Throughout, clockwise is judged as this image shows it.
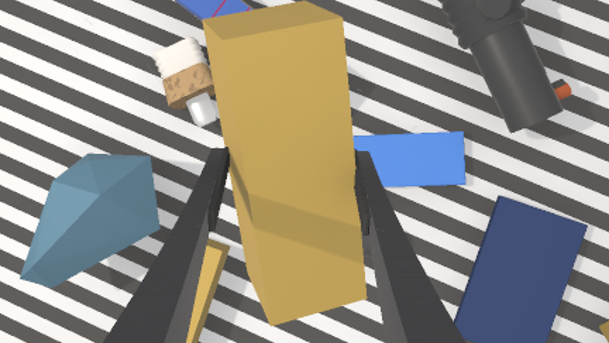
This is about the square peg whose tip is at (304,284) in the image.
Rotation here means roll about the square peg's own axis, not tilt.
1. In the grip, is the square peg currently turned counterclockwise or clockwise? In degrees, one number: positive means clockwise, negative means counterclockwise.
-17.1
